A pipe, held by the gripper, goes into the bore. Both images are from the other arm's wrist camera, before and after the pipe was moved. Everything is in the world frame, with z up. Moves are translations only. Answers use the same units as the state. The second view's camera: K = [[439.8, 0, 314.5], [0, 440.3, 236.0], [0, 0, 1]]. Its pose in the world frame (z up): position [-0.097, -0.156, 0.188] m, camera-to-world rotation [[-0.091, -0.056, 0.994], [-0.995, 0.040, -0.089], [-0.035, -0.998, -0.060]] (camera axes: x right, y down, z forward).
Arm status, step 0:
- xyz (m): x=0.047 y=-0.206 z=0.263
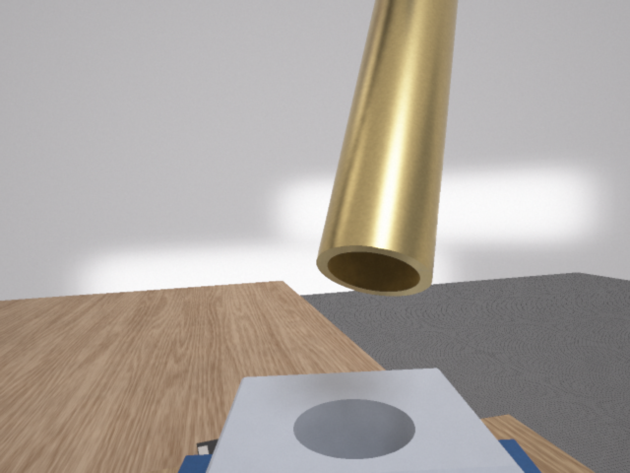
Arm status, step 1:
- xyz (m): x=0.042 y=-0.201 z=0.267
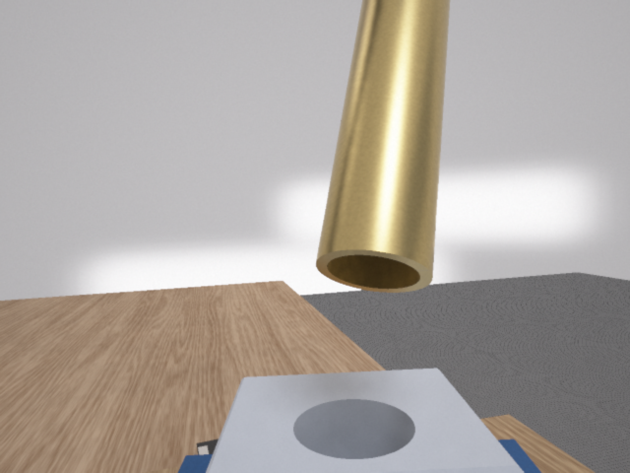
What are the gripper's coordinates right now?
x=0.042 y=-0.201 z=0.267
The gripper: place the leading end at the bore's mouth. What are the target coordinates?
x=0.045 y=-0.196 z=0.233
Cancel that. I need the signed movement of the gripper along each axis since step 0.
x=-0.005 y=0.005 z=0.004
